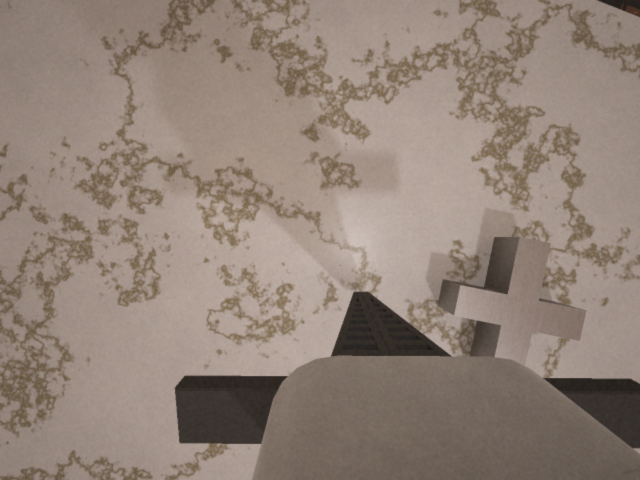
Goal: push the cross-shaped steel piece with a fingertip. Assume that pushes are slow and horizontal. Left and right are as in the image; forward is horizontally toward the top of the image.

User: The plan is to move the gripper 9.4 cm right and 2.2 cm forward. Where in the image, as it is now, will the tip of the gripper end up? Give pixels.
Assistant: (513, 263)

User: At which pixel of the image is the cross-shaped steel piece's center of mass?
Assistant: (506, 307)

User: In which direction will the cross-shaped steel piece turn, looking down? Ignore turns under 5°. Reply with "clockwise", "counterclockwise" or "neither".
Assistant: clockwise
